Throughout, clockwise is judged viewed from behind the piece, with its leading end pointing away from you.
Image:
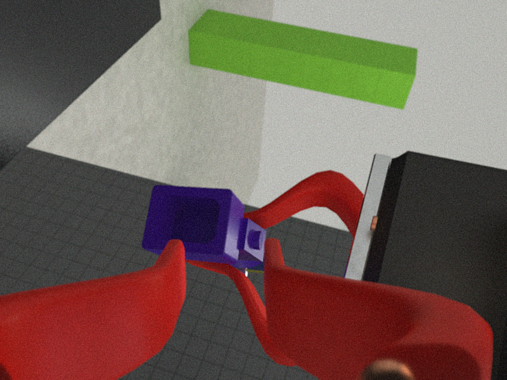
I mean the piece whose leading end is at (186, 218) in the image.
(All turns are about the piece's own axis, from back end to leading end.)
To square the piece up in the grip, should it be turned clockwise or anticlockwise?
anticlockwise
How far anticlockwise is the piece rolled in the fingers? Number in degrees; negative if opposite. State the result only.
-10.2
